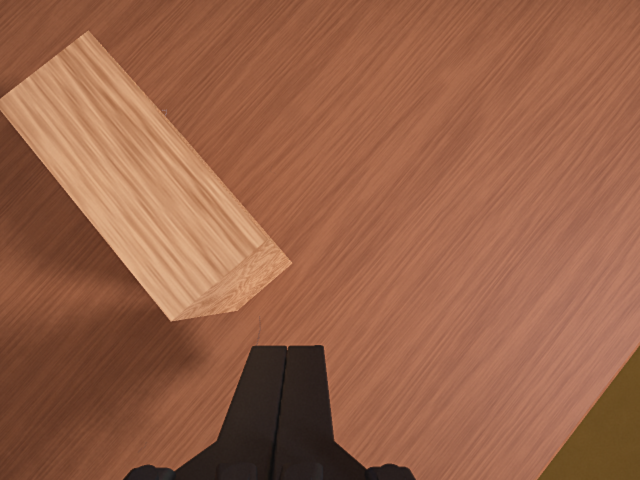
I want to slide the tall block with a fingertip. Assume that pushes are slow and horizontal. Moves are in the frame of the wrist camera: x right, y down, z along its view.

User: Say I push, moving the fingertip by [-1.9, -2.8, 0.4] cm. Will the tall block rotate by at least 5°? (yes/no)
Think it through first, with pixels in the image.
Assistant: The push goes from [289, 383] to [219, 276].
In the image, it goes mostly up.
The center of mass is at [179, 202]. Projected to the push's height, it's at [166, 193].
The push's line passes through the center of mass.
Pushing up, through the center of mass, slides it with almost no turn.
Answer: no

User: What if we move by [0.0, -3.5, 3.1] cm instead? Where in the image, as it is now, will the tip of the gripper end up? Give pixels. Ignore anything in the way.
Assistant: [295, 247]

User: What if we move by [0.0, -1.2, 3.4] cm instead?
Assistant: [296, 316]

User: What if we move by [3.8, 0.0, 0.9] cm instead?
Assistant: [424, 373]
